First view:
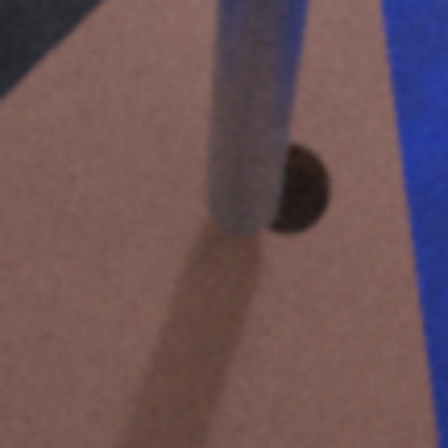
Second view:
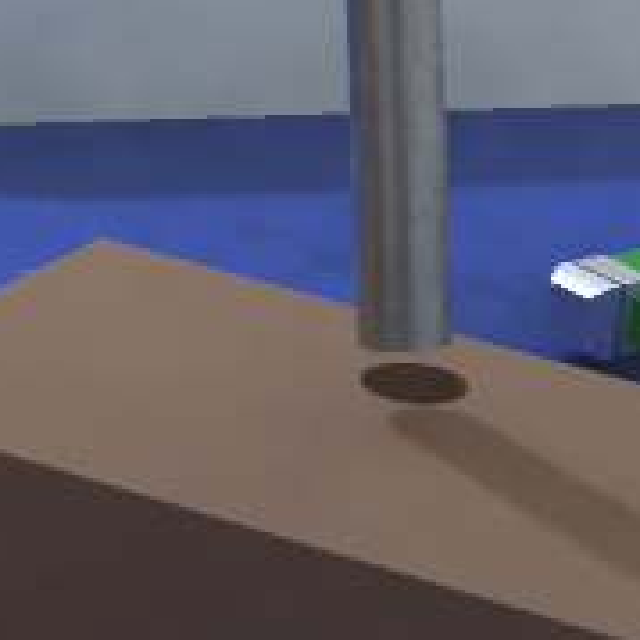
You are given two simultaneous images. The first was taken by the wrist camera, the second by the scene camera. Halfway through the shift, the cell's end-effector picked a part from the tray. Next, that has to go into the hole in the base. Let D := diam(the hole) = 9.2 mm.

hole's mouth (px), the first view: (288, 188)
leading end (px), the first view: (242, 196)
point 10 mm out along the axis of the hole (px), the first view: (288, 171)
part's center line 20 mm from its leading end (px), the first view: (250, 121)
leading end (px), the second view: (404, 342)
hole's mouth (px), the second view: (414, 383)
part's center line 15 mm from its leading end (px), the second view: (399, 163)
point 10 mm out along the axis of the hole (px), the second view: (424, 271)
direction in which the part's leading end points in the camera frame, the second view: [0.03, 0.99, 0.12]
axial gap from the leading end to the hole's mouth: 5.5 mm
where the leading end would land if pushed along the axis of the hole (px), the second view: (399, 404)
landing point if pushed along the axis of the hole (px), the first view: (243, 205)
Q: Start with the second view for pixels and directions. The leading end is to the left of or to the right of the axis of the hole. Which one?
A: left
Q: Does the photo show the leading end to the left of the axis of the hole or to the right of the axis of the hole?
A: left
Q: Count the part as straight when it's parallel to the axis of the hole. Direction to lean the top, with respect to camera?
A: Toward the camera.
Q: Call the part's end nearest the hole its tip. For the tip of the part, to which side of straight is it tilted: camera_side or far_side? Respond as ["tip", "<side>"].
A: ["tip", "camera_side"]
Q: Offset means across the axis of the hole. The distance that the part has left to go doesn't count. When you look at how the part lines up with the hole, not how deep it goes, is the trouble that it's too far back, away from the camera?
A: No
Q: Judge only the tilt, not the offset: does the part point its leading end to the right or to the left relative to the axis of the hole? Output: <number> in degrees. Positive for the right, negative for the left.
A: 7
